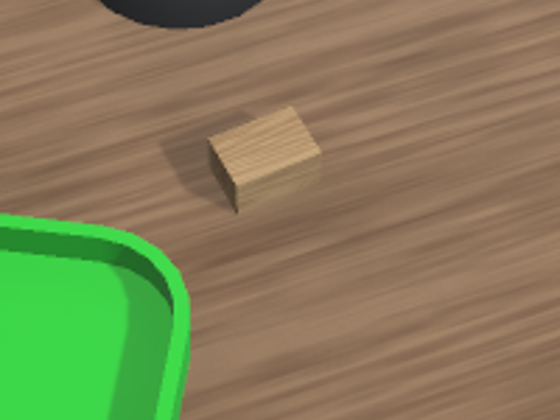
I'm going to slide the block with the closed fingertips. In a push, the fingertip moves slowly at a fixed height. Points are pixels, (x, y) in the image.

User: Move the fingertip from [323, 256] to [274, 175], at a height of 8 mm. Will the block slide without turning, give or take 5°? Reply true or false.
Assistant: true
